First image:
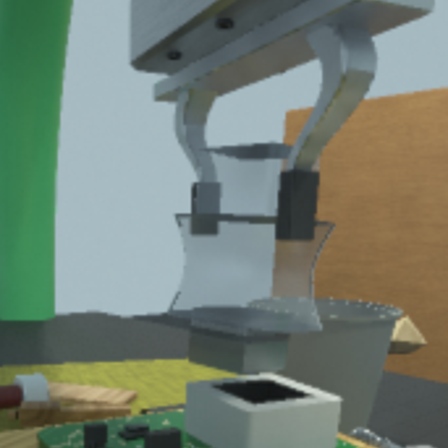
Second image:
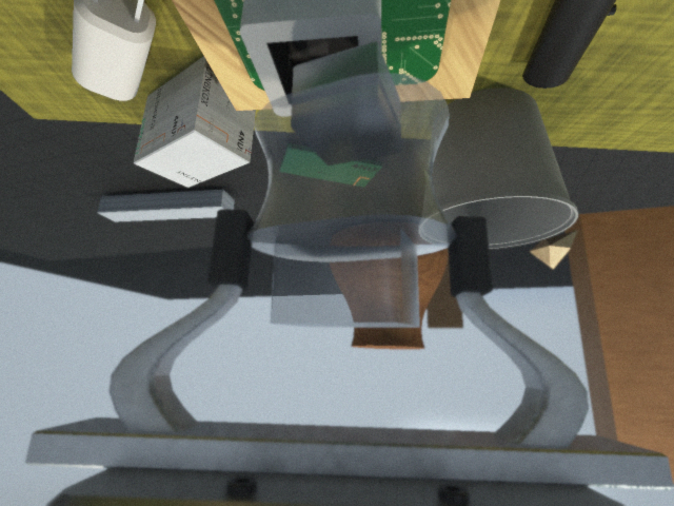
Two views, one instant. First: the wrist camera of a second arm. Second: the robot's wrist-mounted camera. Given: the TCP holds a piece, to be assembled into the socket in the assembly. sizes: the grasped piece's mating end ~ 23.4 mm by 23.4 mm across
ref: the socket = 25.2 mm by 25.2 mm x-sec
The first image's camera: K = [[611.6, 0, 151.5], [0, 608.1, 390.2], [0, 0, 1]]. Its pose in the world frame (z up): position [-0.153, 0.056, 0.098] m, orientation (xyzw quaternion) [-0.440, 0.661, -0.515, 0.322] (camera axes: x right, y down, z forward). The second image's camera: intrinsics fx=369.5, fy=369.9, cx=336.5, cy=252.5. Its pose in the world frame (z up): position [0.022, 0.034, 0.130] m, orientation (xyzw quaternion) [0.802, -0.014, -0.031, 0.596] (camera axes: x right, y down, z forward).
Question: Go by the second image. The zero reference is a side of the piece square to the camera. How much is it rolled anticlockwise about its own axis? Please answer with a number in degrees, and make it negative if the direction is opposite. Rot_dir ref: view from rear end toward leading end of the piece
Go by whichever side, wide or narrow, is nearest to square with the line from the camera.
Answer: +21
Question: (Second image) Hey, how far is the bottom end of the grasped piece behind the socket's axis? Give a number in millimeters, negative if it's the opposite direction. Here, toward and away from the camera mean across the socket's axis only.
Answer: -5.1
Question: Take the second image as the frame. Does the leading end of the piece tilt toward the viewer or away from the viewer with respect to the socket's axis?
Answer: Toward
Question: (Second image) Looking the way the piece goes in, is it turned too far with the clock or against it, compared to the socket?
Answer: Against it
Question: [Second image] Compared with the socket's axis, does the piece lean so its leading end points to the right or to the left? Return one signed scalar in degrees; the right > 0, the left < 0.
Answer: -1
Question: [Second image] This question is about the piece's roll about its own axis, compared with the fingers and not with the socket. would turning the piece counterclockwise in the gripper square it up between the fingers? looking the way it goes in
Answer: no
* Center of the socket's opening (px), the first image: (261, 390)
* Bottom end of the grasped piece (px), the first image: (236, 366)
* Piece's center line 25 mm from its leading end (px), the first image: (244, 291)
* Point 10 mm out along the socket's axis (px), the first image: (263, 360)
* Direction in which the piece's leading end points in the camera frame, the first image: [-0.08, 0.97, 0.23]
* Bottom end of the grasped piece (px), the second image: (349, 80)
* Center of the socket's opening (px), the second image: (319, 74)
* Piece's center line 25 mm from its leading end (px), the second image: (349, 161)
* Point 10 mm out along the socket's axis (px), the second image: (317, 102)
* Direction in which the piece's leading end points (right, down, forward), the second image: [0.02, -0.97, 0.23]
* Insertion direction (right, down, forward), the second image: [0.03, -0.96, 0.29]
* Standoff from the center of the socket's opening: 6.4 mm
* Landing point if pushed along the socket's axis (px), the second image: (350, 62)
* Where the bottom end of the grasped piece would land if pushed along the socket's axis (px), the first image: (234, 384)
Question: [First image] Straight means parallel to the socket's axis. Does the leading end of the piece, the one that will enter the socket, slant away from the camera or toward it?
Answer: toward
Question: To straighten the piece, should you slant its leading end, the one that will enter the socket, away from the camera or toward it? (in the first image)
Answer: away
